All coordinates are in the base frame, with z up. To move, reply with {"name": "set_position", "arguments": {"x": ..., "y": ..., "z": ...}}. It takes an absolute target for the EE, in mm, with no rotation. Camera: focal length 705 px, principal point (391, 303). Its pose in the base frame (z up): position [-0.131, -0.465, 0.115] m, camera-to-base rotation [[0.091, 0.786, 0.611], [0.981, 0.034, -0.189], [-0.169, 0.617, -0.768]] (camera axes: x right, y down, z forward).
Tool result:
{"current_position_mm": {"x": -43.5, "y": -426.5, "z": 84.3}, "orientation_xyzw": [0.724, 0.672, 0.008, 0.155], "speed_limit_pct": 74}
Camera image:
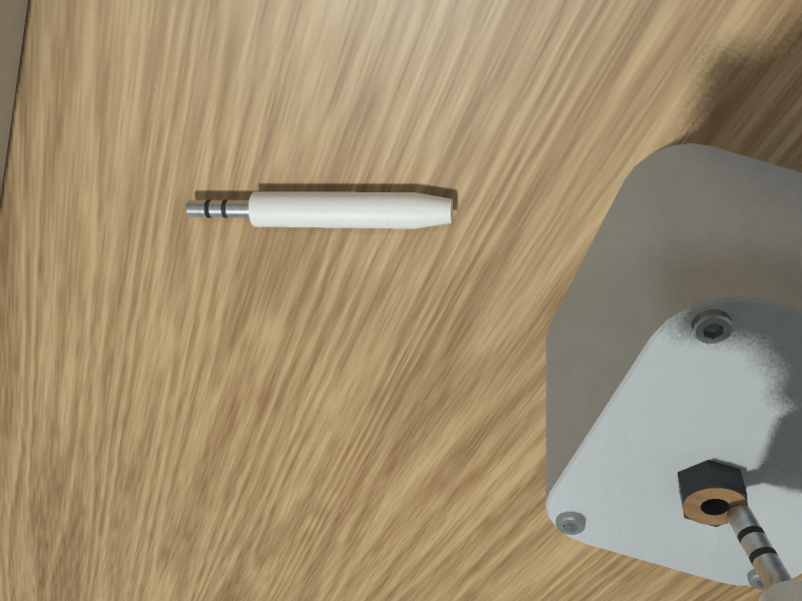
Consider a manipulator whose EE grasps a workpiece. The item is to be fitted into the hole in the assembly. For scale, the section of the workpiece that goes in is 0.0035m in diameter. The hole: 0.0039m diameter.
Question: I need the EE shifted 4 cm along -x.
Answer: {"name": "set_position", "arguments": {"x": -83.5, "y": -426.5, "z": 84.3}}
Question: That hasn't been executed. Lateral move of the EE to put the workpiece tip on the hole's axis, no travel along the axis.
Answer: {"name": "set_position", "arguments": {"x": -43.4, "y": -429.4, "z": 84.3}}
